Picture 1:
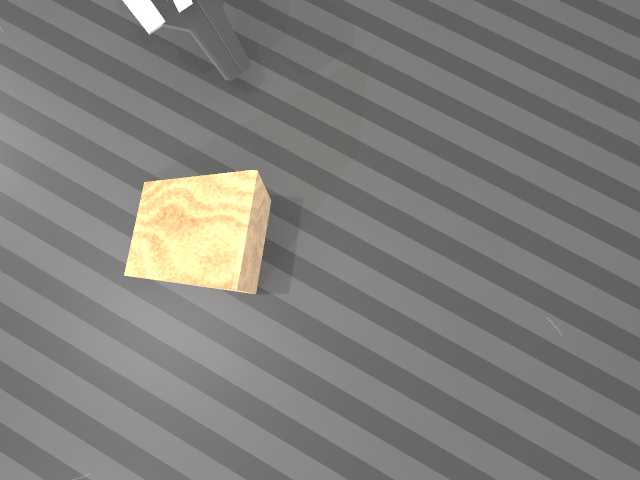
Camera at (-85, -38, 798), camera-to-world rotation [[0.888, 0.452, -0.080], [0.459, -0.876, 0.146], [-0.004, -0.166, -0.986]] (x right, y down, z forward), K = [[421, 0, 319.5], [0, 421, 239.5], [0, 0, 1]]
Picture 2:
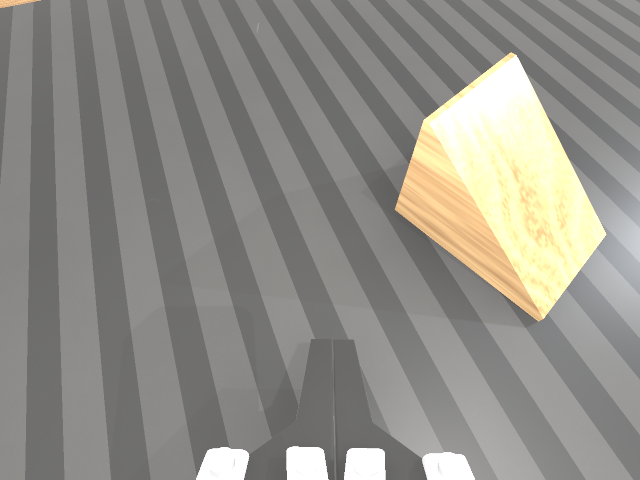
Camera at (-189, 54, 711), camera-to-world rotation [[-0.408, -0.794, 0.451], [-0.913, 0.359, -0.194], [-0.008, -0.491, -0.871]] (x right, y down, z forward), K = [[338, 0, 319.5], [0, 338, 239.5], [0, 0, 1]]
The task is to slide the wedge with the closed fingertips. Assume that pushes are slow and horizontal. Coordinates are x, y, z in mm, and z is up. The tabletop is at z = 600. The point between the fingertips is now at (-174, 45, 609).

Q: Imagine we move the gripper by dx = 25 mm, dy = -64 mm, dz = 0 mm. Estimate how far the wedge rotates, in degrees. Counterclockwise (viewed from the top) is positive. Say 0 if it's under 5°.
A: 0
